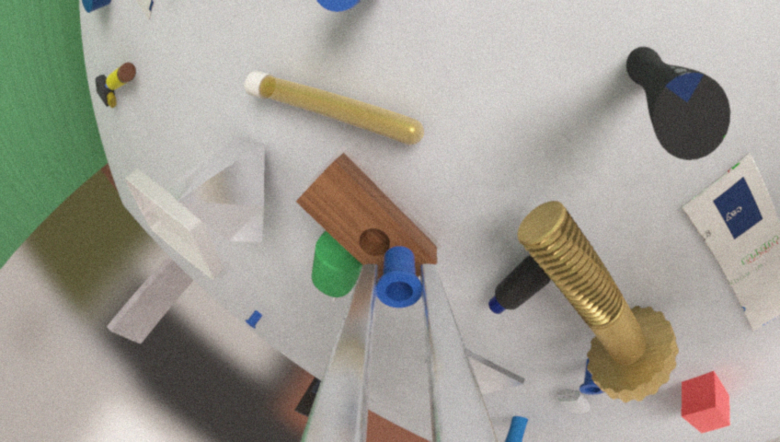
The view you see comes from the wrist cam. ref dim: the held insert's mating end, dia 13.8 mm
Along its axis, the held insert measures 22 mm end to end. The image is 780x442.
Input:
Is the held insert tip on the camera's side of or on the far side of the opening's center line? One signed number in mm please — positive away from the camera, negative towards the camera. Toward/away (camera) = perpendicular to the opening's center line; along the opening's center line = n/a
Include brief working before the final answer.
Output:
Tip at (399, 258), opening at (374, 242)
Gap along the axis ≈ 3.0 mm
Pushed straight in, it lands at (399, 255)
Its miss has a component of 6.6 px away from the camera
Scale that way ≈ 1.88 px/mm
Offset = 6.6 / 1.88 = 3.5 mm
=> 3.5
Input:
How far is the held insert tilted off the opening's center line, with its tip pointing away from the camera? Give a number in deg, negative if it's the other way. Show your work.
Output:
Tip at (399, 258)
20 mm back along its center line: (399, 288)
If it were straight, that would be at (395, 284)
The difference has a component of 3.2 px away from the camera
At about 2.0 px/mm, that's 3.2 / 2.0 = 1.6 mm
Its rear end leans asin(1.6 / 20) = 5° that way, so its tip points towards the camera
=> -5
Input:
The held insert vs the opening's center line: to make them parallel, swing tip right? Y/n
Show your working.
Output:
Tip at (399, 258)
20 mm back along its center line: (399, 288)
If it were straight, that would be at (395, 284)
The difference has a component of 5.1 px right
At about 2.48 px/mm, that's 5.1 / 2.48 = 2.1 mm
Its rear end leans asin(2.1 / 20) = 6° that way, so its tip points left
=> Yes
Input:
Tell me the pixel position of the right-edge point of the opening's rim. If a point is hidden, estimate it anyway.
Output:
(389, 246)
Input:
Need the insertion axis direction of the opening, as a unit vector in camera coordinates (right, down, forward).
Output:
[0.08, -0.39, 0.92]
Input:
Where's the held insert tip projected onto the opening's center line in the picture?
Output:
(373, 245)
